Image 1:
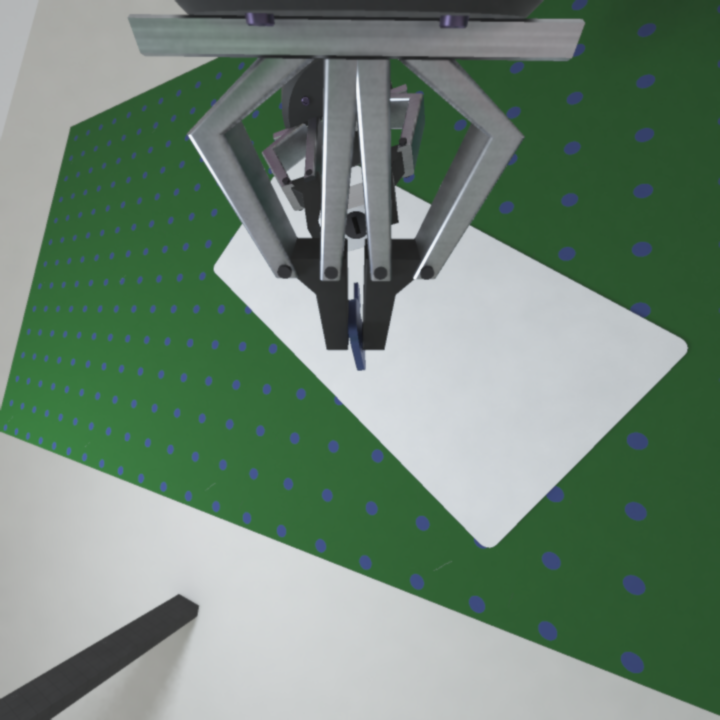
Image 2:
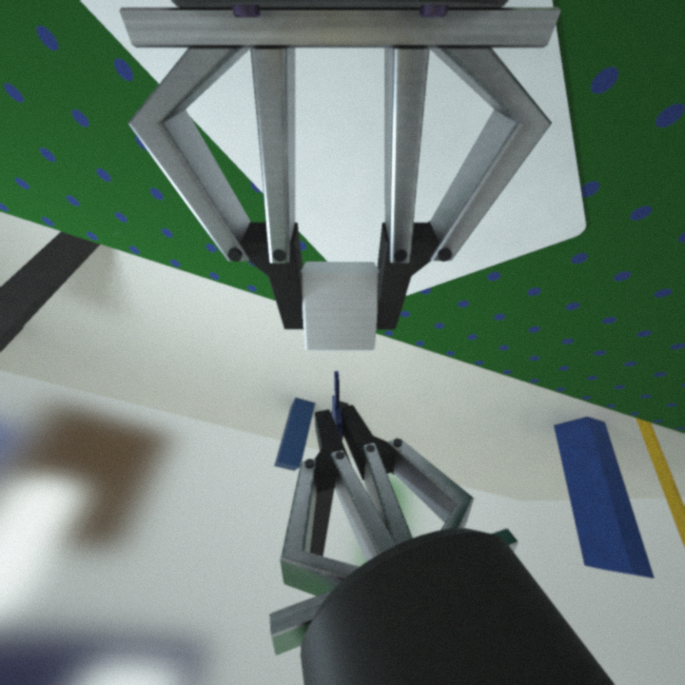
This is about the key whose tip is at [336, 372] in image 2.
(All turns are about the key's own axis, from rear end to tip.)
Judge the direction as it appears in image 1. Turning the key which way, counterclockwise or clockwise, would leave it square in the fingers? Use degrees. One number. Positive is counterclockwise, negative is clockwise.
-10
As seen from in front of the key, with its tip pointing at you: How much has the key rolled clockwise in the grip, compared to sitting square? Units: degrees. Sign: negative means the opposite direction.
10
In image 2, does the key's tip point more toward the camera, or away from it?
Toward
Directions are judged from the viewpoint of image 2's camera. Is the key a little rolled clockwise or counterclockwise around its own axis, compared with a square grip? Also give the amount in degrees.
Clockwise, 10°
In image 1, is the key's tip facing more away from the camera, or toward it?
Away
